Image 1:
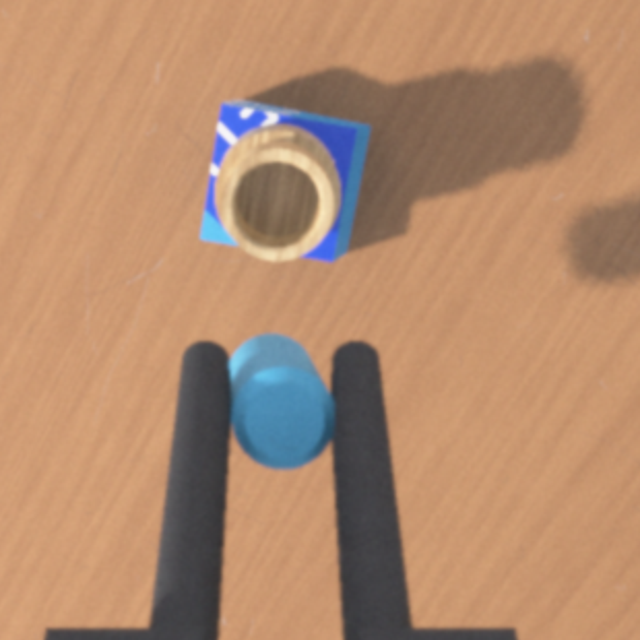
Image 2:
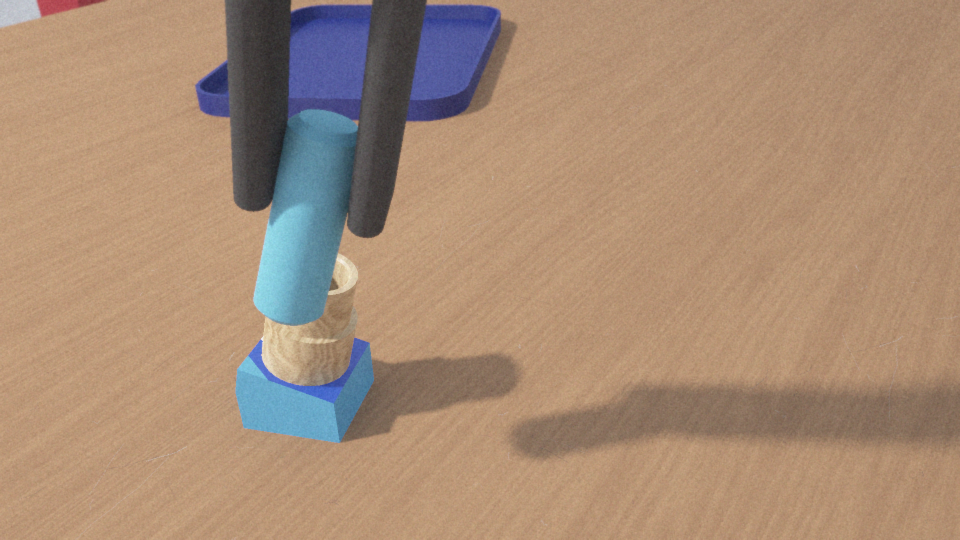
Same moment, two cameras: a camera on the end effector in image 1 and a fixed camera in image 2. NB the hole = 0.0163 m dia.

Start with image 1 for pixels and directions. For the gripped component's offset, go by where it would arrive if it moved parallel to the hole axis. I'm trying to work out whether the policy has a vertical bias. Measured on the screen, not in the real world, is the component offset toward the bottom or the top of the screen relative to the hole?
Bottom

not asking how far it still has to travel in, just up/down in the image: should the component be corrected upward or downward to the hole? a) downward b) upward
b

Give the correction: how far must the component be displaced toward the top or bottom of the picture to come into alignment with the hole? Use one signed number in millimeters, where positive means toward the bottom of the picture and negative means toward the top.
-30.2 mm

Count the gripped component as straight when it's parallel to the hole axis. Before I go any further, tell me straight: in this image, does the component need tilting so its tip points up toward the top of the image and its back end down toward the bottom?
Yes

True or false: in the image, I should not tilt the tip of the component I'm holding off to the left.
True

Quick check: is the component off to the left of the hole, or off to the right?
It's off to the left.

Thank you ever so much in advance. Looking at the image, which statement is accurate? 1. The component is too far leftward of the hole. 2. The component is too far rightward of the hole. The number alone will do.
1

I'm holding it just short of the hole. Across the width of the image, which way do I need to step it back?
To the right.
